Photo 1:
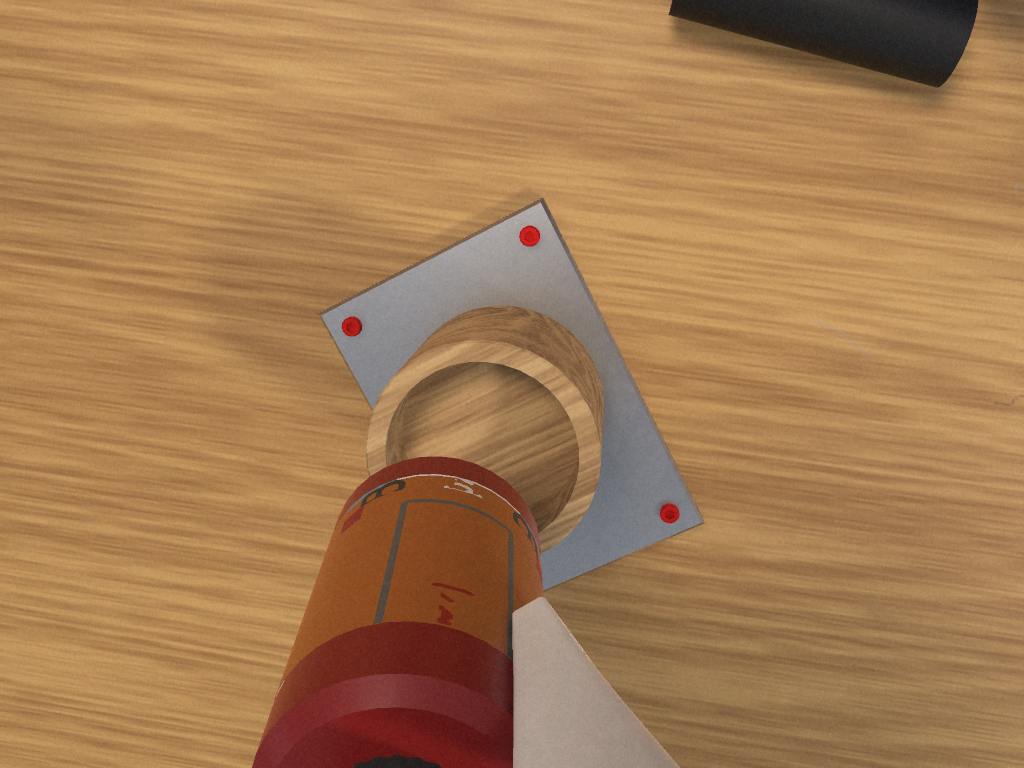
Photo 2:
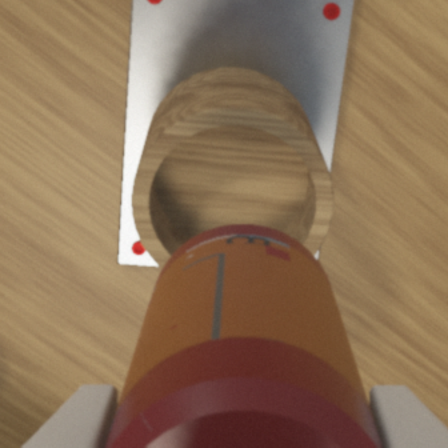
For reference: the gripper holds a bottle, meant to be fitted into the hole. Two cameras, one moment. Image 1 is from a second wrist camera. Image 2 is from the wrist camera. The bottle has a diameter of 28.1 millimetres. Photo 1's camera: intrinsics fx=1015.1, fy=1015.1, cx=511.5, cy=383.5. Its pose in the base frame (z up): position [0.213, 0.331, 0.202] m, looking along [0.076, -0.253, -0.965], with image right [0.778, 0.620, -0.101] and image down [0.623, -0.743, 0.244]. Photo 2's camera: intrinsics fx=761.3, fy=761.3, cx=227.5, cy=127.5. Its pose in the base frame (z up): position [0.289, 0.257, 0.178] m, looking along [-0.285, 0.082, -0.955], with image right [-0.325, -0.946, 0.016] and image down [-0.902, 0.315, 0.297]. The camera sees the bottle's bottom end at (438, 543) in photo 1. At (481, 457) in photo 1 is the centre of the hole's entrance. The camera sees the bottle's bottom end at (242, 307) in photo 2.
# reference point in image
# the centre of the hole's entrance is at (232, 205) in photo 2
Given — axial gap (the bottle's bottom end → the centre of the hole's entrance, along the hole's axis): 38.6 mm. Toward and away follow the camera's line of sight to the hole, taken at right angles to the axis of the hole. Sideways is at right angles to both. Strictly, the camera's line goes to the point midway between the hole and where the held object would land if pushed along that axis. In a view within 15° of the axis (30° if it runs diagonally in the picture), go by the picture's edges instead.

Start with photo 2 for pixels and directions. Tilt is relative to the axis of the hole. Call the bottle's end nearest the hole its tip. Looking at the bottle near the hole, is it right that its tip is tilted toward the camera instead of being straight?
No

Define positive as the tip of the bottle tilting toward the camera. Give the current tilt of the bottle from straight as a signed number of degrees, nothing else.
-8

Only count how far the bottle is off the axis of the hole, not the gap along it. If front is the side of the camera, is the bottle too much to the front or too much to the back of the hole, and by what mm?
Too much to the back, 0.7 mm.

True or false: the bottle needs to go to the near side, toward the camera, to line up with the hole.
True

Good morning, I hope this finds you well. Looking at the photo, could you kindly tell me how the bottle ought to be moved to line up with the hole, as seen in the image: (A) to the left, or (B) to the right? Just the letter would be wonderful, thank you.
A

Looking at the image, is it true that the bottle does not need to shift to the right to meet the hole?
Yes
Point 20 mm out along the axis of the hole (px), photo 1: (464, 497)
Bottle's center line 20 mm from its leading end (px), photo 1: (426, 625)
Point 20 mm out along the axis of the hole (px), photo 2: (235, 249)
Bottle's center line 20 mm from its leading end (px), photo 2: (243, 369)
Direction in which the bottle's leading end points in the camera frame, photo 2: [0.02, -0.17, 0.99]
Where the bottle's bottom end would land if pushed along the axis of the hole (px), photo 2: (236, 208)
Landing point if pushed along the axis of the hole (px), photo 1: (475, 456)
